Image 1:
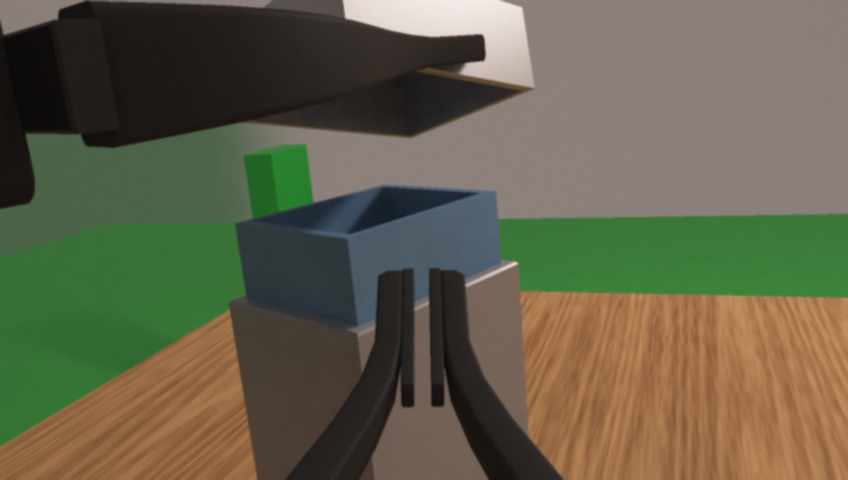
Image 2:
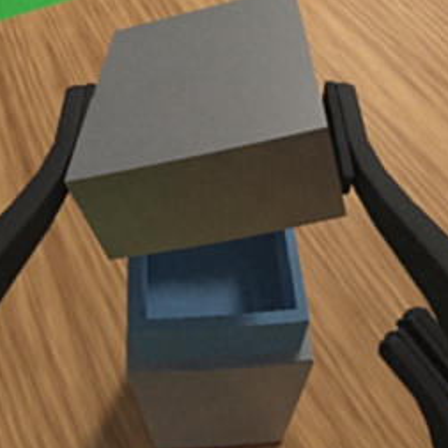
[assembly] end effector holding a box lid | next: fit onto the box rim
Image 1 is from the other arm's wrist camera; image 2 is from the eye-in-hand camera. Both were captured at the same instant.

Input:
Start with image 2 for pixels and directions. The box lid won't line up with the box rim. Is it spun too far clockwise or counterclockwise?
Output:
It's spun 3° too far clockwise.
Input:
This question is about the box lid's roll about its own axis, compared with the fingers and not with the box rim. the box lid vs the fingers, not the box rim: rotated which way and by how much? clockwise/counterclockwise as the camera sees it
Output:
clockwise, 2°
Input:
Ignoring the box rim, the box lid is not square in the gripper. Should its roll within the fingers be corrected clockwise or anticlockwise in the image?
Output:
Anticlockwise
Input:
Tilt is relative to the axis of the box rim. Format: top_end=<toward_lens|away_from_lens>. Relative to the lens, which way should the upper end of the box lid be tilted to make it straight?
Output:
top_end=toward_lens
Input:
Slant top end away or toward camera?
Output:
toward
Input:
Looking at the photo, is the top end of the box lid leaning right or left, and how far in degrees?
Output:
Left, 16°
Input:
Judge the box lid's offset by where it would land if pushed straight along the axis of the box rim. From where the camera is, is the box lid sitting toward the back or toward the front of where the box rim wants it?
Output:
back
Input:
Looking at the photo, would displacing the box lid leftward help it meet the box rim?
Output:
Yes
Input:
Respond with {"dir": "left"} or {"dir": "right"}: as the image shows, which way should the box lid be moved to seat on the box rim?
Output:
{"dir": "left"}
